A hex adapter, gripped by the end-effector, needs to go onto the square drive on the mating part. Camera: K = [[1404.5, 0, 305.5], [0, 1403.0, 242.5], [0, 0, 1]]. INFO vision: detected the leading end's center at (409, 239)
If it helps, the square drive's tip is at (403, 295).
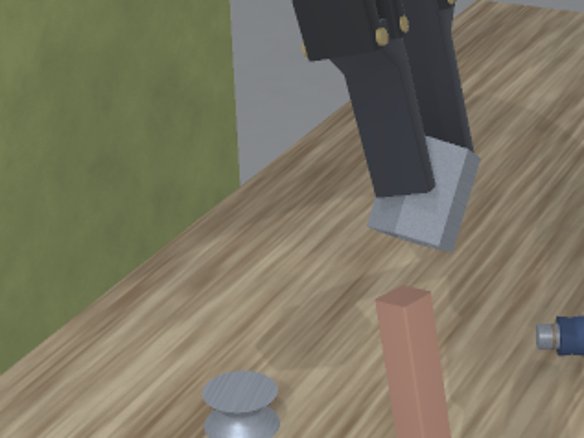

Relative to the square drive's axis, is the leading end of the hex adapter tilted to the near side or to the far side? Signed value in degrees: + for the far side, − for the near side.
-23
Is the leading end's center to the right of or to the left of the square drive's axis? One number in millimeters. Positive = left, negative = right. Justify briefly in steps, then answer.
Leading end at (409, 239), square drive at (403, 295)
Gap along the axis ≈ 17.2 mm
Pushed straight on, it lands at (416, 292)
Its miss has a component of 14.3 px right
Scale that way ≈ 3.3 px/mm
Offset = 14.3 / 3.3 = 4.3 mm
So: -4.3
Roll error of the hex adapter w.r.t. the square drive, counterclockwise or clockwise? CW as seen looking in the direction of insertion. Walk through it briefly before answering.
Across its leading end, its midline runs from (374, 230) to (445, 250)
Matched to the square drive, that would run from (381, 232) to (439, 247)
So it's rolled about 20° counterclockwise
So: Counterclockwise
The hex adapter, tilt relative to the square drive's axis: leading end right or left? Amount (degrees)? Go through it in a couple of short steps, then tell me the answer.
Leading end at (409, 239)
20 mm back along its center line: (428, 176)
If it were straight, that would be at (400, 177)
The difference has a component of 28.4 px right
At about 3.37 px/mm, that's 28.4 / 3.37 = 8.4 mm
Its tail end leans asin(8.4 / 20) = 25° that way, so its leading end points left
So: 25° left
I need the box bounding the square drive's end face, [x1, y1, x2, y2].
[373, 284, 432, 307]
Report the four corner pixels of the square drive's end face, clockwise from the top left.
(373, 299), (401, 284), (432, 291), (404, 307)
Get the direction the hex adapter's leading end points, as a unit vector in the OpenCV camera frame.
[-0.29, 0.96, -0.03]
